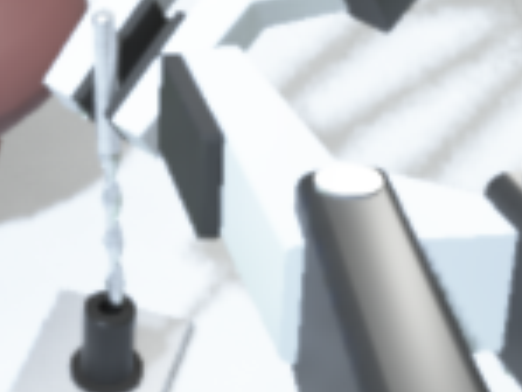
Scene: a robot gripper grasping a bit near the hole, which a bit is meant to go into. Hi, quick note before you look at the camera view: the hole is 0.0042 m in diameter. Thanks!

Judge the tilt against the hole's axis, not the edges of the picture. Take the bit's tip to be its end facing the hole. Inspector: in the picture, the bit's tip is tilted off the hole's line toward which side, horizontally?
Right

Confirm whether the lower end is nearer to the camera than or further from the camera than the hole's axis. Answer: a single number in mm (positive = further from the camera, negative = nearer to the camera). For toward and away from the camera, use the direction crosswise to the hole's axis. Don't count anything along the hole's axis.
-0.5

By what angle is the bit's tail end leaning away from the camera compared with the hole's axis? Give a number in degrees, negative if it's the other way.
+3.5

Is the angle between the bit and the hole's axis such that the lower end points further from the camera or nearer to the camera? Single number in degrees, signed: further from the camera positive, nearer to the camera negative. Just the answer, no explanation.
-3.5

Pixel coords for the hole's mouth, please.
[110, 306]

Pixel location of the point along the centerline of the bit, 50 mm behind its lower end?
[105, 48]

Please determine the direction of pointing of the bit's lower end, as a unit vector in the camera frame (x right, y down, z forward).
[0.12, 0.78, 0.62]

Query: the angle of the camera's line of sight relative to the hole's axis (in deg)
44.7°

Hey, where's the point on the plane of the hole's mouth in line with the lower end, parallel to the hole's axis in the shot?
[114, 308]
